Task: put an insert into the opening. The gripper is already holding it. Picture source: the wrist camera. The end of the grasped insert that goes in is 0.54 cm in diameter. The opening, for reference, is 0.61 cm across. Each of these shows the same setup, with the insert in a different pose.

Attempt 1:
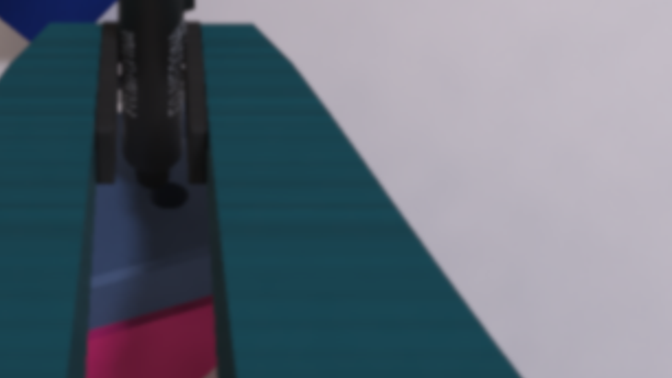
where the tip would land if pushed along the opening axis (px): (152, 179)

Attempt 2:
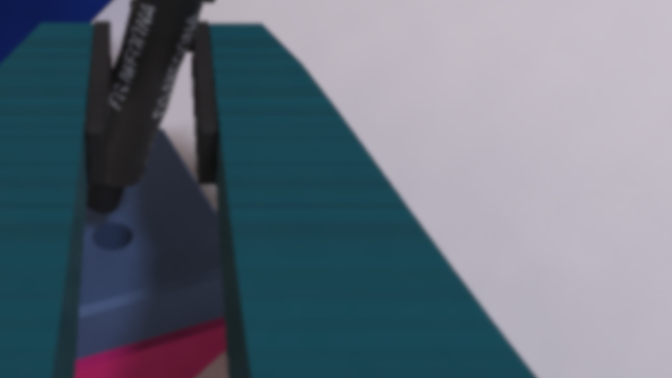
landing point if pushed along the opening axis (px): (101, 236)

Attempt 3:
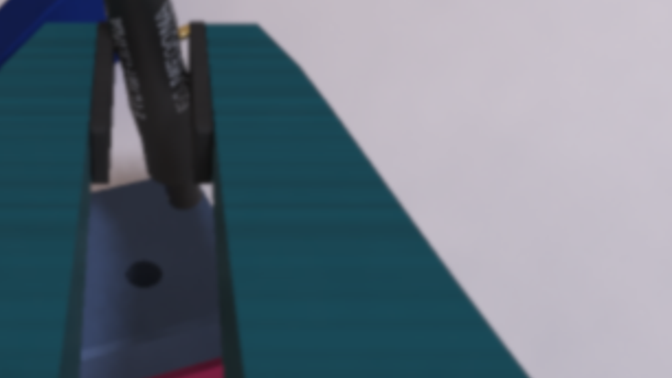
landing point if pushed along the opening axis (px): (183, 302)

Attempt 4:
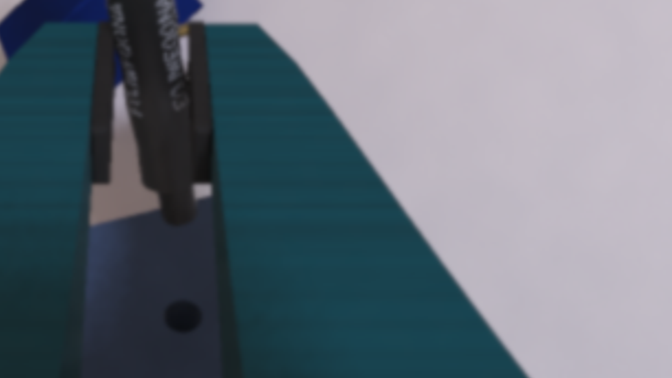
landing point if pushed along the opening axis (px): (178, 311)

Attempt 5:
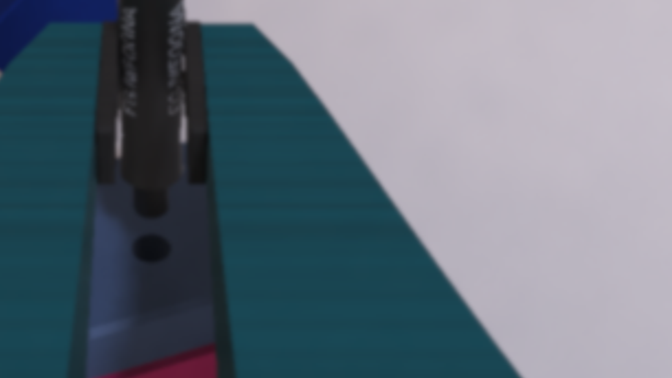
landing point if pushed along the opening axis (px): (151, 248)
